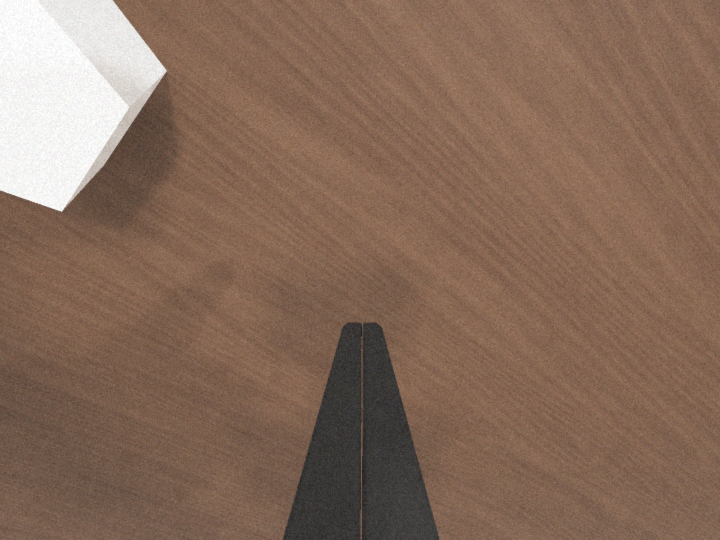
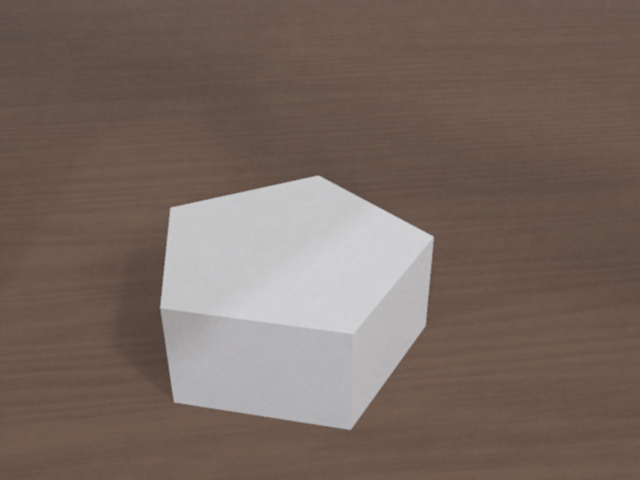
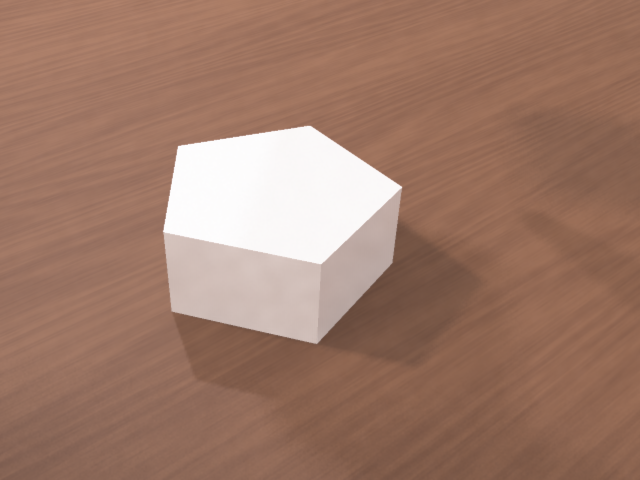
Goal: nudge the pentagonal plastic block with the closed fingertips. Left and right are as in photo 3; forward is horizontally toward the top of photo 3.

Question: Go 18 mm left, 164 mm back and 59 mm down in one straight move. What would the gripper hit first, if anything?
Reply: Nothing
